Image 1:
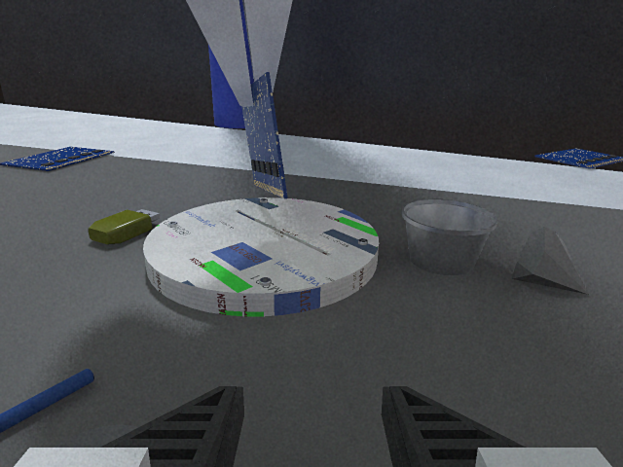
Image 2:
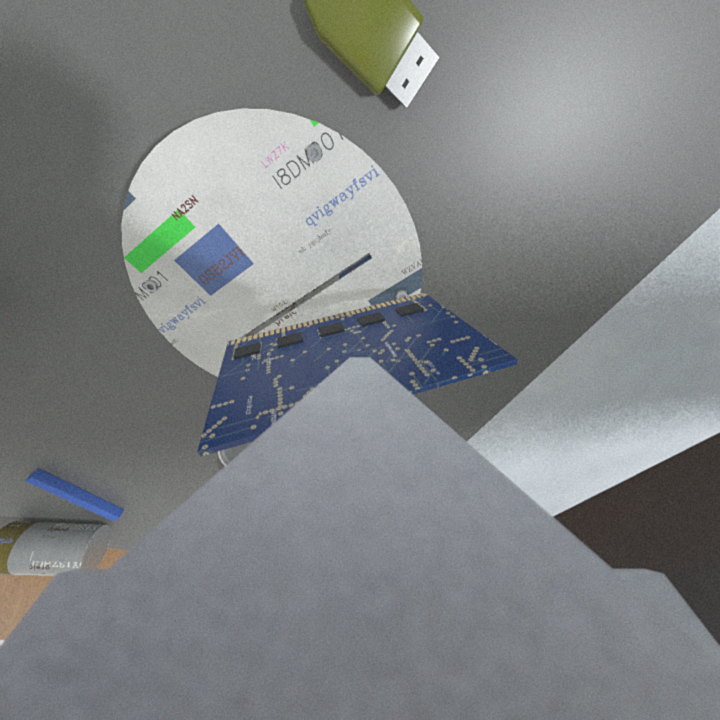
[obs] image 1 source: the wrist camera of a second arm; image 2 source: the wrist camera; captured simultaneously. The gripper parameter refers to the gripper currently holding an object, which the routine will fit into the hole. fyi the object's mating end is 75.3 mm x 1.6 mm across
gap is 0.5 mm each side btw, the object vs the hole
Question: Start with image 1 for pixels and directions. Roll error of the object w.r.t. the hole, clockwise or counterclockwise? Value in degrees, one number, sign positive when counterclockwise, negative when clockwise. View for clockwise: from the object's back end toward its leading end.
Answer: -24
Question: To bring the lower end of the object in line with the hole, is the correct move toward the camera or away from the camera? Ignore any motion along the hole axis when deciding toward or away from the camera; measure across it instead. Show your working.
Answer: Image 1: leading end at [268, 191], hole at [277, 229]
Image 2: leading end at [330, 317], hole at [293, 306]
Let g be the gap along the axis, d the offset away from image 1's camera, and s the offset to the right in image 1
s ≈ -4.3 mm
In image 1 it looks 20.8 mm out along the axis: 0.92 g + 0.39 d = 20.8
In image 2 it looks 14.0 mm across the axis (right is positive): 0.97 d + 0.26 s = 14.0
Solving: g = 16.0 mm, d = 15.6 mm
=> toward
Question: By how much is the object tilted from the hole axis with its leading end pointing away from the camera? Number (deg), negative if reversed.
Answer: -10
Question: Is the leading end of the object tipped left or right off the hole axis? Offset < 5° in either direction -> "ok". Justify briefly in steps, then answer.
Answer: Leading end at [268, 191]
50 mm back along its center line: [253, 94]
If it were straight, that would be at [266, 93]
The difference has a component of 13.5 px left
At about 2.02 px/mm, that's 13.5 / 2.02 = 6.7 mm
Its back end leans asin(6.7 / 50) = 8° that way, so its leading end points right
=> right
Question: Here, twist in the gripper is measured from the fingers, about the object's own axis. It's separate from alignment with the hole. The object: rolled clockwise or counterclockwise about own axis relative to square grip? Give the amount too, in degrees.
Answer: 9° counterclockwise
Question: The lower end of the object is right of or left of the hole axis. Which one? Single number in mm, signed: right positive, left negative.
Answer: -4.3
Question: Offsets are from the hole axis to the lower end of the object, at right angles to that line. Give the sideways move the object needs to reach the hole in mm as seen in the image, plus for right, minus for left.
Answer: +4.3 mm
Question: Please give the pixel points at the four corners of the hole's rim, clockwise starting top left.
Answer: [235, 211], [238, 210], [330, 253], [326, 254]
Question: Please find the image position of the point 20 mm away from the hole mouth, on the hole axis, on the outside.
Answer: [277, 192]
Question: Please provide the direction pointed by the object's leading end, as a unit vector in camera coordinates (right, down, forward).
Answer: [0.13, 0.96, 0.23]
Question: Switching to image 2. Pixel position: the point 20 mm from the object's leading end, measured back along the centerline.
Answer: [340, 340]
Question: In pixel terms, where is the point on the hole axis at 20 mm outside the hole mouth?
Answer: [287, 331]
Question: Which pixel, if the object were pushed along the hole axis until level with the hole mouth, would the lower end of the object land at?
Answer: [331, 299]
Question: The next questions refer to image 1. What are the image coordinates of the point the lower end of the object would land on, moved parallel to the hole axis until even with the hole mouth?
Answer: [269, 219]
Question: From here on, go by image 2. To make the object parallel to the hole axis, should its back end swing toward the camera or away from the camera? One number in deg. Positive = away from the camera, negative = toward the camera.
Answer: 9
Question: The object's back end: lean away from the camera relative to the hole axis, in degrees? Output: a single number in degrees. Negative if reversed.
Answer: -9
